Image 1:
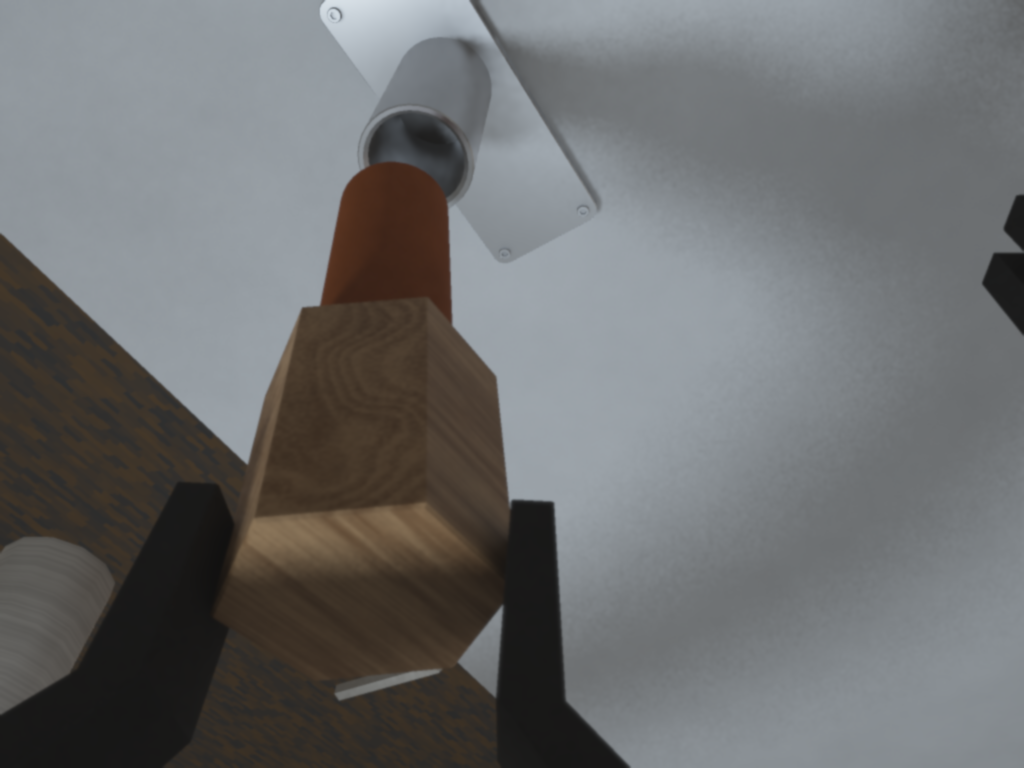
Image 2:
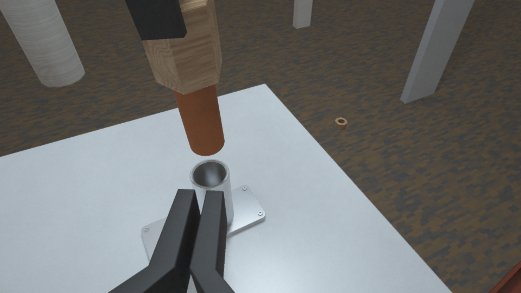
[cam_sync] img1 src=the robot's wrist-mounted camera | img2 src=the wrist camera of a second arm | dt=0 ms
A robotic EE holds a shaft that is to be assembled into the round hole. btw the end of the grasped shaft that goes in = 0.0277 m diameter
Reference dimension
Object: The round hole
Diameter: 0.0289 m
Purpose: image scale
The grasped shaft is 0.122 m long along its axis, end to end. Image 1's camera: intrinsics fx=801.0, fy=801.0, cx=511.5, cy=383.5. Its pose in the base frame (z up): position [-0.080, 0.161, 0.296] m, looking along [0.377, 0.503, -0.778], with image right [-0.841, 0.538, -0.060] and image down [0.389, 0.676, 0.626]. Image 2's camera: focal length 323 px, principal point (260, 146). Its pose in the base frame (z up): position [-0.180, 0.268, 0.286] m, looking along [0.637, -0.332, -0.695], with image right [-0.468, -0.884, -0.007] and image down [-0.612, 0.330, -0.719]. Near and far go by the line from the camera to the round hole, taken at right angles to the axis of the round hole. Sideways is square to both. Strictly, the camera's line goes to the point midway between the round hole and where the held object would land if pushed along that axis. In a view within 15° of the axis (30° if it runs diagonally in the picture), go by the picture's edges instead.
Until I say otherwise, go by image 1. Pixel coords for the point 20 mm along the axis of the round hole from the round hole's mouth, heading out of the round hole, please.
(404, 192)

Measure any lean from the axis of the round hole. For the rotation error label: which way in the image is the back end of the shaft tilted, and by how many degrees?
Right, 7°

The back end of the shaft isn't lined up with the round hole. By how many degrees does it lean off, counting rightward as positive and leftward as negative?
+7°

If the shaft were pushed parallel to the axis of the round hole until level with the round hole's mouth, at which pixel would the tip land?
(416, 153)

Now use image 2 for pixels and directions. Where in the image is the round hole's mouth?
(209, 172)

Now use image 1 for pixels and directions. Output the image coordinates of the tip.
(394, 209)

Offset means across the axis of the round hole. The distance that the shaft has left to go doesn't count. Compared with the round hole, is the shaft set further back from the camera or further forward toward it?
Further forward

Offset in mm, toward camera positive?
3 mm

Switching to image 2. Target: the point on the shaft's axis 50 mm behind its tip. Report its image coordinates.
(196, 97)

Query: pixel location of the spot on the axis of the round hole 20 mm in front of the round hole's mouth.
(206, 157)

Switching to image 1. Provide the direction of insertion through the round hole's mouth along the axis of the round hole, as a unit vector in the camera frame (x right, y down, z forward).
[0.06, -0.63, 0.78]

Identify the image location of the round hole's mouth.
(415, 162)

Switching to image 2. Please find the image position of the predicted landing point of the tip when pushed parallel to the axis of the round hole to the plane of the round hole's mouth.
(212, 173)

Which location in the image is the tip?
(207, 143)

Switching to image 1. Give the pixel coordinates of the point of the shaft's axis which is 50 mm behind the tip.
(386, 317)

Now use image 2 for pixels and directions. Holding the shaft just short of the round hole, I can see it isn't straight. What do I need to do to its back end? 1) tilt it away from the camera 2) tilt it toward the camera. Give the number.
1

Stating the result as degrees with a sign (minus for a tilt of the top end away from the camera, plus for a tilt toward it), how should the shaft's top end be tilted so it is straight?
-7°
